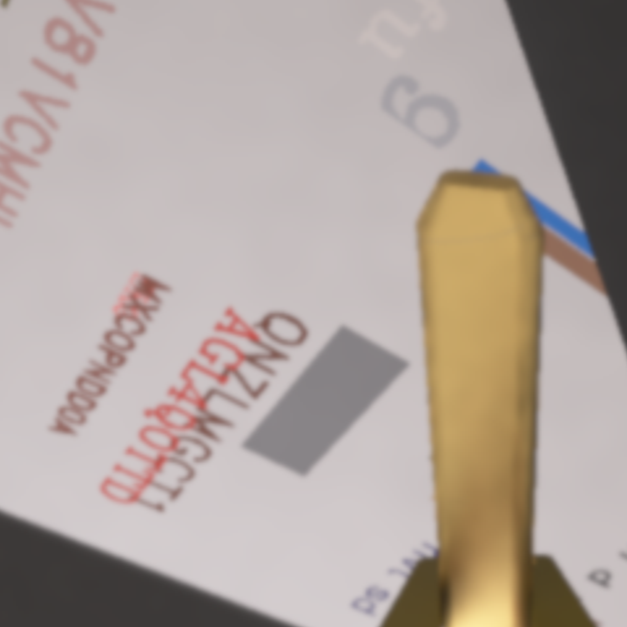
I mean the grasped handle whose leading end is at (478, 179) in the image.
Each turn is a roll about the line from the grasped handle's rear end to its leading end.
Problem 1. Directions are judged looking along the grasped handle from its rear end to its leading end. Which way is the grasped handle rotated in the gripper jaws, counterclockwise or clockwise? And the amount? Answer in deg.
Counterclockwise, 16 degrees
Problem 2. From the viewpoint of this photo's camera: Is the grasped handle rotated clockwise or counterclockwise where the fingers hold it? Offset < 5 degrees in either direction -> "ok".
Clockwise
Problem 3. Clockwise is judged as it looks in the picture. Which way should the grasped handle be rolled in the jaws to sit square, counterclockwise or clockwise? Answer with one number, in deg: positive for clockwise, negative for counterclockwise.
-16
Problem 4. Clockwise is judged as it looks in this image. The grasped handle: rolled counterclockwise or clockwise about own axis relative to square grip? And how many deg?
Clockwise, 16 degrees
